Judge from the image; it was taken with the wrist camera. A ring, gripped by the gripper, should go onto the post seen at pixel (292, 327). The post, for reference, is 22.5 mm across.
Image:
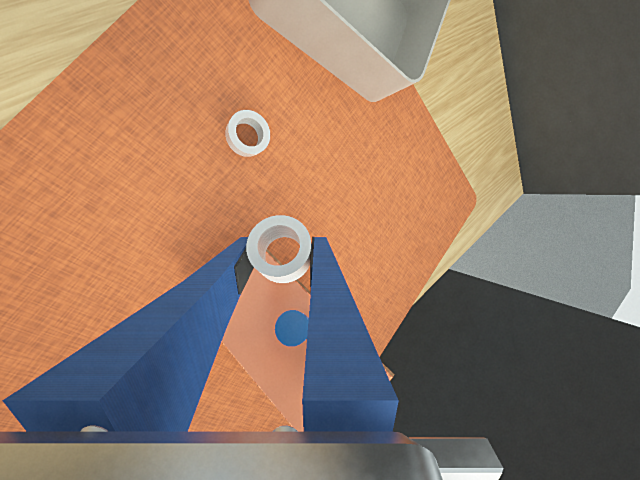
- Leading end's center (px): (283, 254)
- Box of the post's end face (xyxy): [274, 310, 309, 346]
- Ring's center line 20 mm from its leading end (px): (279, 245)
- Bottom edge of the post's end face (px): (291, 346)
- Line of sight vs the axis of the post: 7°
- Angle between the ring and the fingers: 43°

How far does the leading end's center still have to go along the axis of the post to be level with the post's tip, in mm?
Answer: Can't tell exactly when looking along the axis: about 9 to 27 mm. A look from the side would help.
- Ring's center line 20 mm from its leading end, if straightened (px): (278, 245)
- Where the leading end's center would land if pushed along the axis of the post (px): (287, 261)

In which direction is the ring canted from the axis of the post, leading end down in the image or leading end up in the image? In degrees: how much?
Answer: 0°

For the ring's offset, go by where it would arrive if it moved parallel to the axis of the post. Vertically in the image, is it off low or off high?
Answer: High

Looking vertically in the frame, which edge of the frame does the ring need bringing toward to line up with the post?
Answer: The bottom edge
